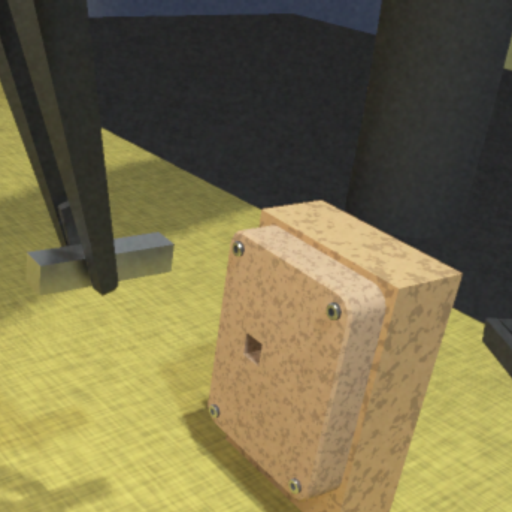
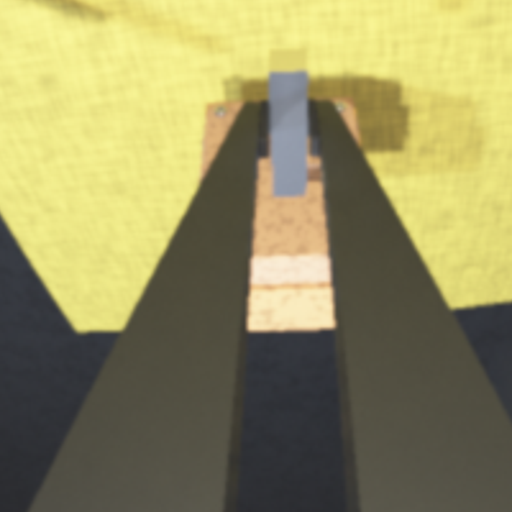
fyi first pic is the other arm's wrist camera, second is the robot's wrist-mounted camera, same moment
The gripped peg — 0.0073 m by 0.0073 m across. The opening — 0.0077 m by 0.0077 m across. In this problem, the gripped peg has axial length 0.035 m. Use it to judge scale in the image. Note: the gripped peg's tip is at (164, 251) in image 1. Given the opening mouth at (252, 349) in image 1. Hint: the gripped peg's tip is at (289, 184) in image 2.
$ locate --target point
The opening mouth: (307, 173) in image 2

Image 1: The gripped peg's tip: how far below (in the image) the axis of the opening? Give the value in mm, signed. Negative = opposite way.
-30.4
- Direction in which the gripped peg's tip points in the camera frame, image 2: [0.03, 0.74, 0.67]
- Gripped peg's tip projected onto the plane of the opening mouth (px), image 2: (290, 281)
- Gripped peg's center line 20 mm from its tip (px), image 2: (288, 117)
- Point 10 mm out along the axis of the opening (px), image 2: (308, 150)

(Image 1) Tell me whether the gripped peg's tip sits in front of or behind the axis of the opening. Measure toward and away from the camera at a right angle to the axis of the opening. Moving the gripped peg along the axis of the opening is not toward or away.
In front

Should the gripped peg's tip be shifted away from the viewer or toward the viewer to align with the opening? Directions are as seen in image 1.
Away
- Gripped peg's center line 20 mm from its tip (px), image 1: (91, 264)
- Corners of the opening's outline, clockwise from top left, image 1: (246, 332), (262, 344), (258, 366), (243, 354)
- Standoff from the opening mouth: 39.4 mm
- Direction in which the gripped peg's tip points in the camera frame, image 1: [0.85, -0.21, 0.49]

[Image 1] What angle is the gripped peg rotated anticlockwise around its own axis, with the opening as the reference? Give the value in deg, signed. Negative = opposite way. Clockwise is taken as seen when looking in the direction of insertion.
-1
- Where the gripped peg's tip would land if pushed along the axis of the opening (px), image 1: (289, 230)
